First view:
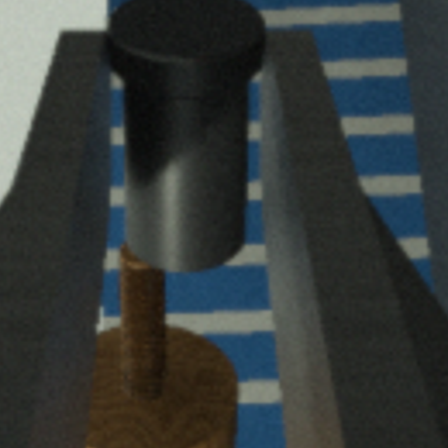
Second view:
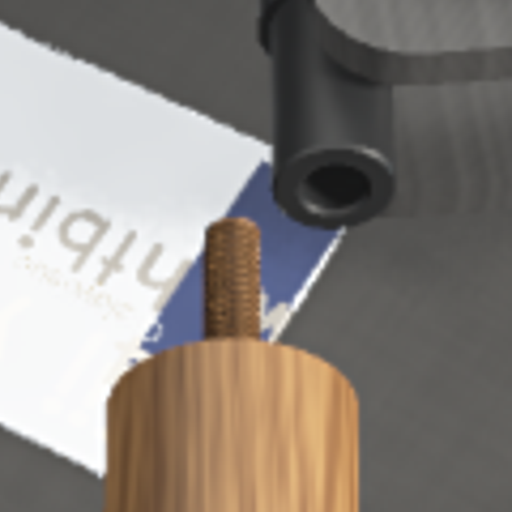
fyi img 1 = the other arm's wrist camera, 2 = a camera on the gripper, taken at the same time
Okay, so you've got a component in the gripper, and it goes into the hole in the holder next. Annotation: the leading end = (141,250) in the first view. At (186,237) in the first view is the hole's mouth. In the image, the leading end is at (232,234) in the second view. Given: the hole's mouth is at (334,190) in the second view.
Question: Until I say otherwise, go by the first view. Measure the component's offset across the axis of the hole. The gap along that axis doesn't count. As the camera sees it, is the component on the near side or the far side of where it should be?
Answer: the far side
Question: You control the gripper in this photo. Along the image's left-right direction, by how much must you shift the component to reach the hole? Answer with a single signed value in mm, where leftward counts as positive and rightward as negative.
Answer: -5.2 mm
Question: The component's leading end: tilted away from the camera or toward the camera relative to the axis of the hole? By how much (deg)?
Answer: 0.0°
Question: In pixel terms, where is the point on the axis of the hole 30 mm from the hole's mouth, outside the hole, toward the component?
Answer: (186,438)
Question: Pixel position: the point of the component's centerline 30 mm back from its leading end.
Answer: (145,434)
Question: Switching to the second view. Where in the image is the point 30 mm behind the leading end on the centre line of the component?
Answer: (231,488)
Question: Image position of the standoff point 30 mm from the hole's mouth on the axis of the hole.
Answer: (340,428)
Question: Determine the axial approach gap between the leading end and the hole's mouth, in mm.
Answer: 10.2 mm
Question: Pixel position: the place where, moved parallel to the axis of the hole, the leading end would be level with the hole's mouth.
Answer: (232,155)
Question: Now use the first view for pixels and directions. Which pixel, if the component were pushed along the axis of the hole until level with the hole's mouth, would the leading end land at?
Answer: (140,180)
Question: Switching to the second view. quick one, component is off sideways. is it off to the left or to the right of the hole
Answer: to the left
